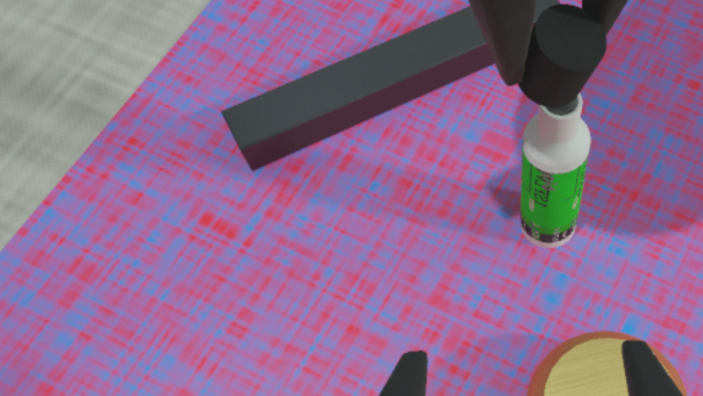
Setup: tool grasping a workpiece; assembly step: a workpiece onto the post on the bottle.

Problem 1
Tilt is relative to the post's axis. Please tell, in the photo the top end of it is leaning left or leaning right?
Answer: right

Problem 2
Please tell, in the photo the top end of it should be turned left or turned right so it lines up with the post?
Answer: left

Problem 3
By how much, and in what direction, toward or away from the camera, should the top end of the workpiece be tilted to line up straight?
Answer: 4° away from the camera

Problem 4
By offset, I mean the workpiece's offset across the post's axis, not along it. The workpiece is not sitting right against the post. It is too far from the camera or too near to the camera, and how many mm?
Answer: Too near to the camera, by 1 mm.

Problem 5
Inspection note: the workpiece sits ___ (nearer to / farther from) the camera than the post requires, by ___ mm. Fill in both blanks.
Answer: Nearer to, 1 mm

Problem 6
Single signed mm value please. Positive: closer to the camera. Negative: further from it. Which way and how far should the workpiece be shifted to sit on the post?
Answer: -1

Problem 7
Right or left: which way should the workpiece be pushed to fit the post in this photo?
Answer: It should be pushed to the right.

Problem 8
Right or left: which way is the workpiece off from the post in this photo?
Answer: It's off to the left.

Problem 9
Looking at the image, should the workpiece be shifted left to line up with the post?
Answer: No
